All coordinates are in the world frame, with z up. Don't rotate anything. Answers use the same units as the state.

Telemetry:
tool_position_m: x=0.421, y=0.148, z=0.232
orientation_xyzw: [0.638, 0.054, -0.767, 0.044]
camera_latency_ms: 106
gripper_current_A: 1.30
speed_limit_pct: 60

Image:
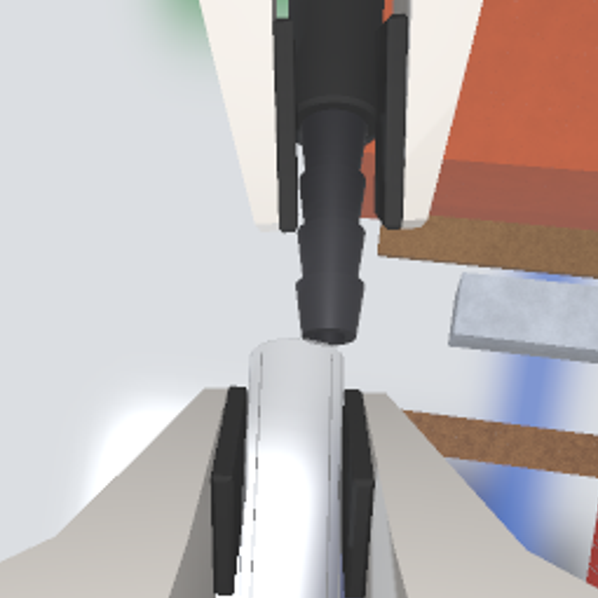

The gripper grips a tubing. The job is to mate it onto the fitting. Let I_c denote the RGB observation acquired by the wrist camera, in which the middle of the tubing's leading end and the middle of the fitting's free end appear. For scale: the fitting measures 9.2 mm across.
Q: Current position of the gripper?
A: x=0.421, y=0.148, z=0.232
